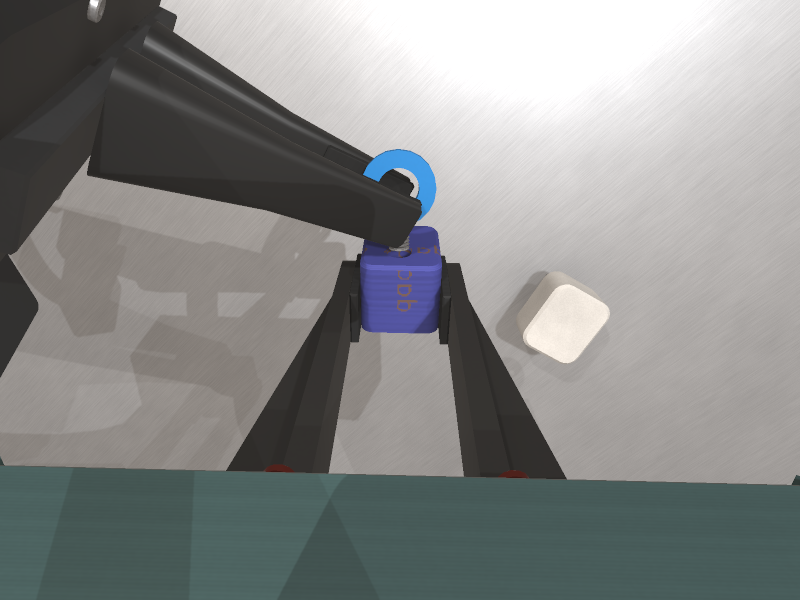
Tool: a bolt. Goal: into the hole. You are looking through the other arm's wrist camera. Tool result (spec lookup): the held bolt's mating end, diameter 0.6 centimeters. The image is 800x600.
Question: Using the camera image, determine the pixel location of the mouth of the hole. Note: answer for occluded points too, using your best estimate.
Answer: (399, 252)

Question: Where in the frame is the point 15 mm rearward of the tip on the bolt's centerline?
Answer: (398, 195)

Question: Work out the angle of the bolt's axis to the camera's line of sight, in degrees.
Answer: 74

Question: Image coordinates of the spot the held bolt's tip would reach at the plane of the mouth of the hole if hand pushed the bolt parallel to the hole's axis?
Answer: (398, 252)

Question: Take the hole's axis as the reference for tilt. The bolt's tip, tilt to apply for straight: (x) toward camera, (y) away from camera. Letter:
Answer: y

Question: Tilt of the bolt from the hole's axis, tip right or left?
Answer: right

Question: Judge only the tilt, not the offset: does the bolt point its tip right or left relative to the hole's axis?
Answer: right

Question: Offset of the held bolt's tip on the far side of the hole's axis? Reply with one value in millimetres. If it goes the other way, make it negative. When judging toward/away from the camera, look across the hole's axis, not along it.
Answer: -0.1
